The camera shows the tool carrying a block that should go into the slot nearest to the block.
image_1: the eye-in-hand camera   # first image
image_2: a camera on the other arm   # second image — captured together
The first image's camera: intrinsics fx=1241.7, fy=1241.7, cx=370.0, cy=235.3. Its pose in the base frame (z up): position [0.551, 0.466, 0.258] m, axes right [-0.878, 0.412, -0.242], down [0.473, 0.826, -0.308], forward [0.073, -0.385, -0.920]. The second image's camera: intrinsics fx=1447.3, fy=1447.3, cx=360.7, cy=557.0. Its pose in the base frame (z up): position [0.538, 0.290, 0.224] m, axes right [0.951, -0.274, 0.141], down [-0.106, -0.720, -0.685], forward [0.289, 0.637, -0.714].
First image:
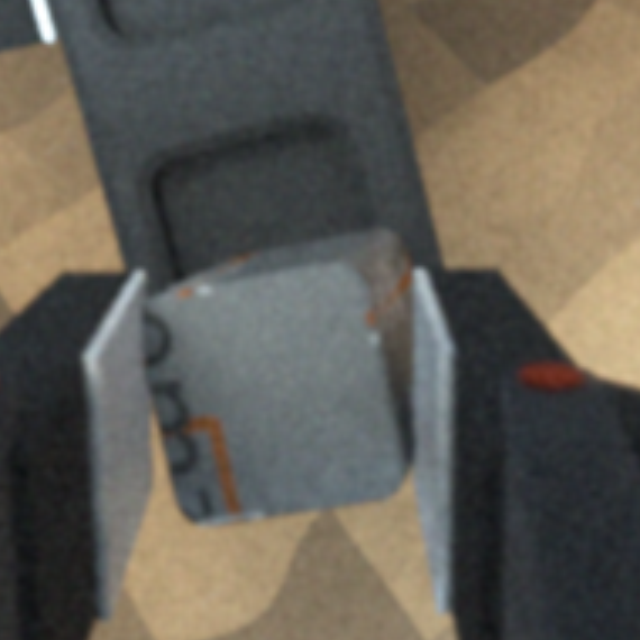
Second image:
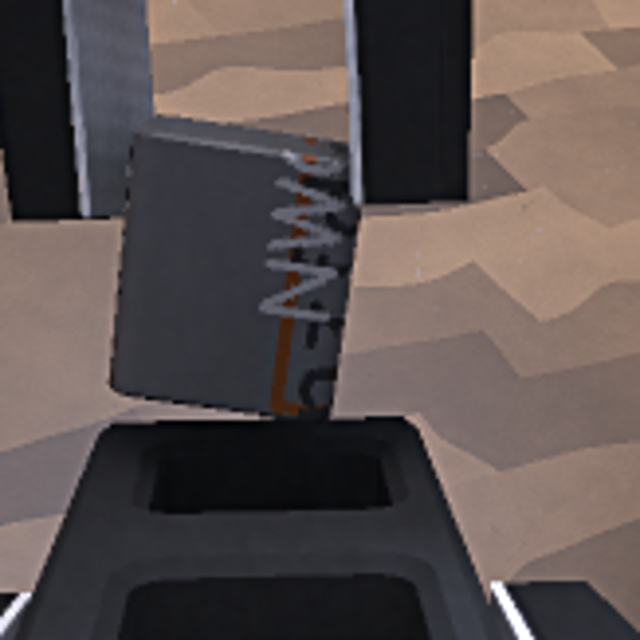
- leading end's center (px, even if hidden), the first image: (325, 341)
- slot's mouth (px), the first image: (264, 239)
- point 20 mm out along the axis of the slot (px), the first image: (244, 260)
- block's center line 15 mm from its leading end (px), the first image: (297, 369)
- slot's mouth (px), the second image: (270, 471)
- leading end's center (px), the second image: (225, 383)
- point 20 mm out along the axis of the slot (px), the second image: (265, 287)
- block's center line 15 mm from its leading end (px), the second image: (240, 254)
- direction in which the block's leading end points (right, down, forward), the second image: [-0.15, 0.93, 0.34]
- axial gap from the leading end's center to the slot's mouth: 6.9 mm
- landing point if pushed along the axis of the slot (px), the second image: (227, 440)
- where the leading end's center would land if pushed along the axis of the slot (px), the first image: (328, 330)

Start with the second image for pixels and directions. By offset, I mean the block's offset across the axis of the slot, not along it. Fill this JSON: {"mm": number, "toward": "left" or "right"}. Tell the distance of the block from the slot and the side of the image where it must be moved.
{"mm": 4.8, "toward": "right"}

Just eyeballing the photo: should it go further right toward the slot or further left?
It should go further right.

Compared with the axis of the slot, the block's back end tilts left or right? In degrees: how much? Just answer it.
9° right

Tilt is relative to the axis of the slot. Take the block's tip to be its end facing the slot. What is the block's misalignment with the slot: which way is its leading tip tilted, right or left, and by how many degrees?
Left, 9 degrees

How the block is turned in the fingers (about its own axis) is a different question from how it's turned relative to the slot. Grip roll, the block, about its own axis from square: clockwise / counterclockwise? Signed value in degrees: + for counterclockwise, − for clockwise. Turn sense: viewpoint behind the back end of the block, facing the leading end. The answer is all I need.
12

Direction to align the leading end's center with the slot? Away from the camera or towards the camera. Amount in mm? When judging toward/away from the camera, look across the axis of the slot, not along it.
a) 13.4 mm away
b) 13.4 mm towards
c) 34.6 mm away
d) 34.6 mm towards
b

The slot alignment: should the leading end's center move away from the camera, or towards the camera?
towards

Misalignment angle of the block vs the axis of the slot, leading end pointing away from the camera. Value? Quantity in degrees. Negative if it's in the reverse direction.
1

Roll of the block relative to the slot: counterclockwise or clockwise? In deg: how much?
2° clockwise

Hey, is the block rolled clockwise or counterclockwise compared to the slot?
clockwise

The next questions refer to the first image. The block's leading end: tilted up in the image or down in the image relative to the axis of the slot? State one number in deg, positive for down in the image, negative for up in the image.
-1

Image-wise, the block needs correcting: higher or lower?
Higher

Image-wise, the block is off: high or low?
Low
